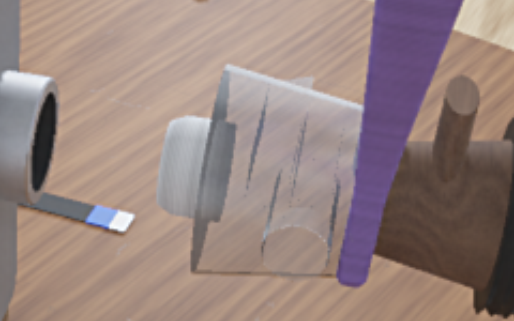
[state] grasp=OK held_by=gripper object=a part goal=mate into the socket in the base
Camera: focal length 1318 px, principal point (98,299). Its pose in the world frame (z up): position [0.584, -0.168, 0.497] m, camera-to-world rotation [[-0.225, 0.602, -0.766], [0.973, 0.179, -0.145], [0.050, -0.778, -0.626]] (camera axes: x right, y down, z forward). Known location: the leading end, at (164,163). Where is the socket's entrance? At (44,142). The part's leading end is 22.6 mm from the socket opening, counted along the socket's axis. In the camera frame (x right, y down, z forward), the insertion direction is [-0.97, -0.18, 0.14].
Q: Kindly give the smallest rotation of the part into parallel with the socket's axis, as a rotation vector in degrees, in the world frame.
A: [0, 0, 0]

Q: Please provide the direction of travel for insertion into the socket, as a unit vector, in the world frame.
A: [0.00, -1.00, 0.00]

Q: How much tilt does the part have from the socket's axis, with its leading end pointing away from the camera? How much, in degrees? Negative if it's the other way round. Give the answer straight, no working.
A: 0

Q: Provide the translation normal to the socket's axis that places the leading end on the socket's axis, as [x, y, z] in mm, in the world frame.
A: [0.0, 0.0, 0.2]
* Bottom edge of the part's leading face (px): (158,205)
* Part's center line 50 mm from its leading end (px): (444,208)
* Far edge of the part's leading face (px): (169,164)
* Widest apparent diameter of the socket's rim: 101 px
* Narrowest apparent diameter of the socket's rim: 21 px
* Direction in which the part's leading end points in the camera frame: [-0.97, -0.17, 0.15]
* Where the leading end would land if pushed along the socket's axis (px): (44,143)
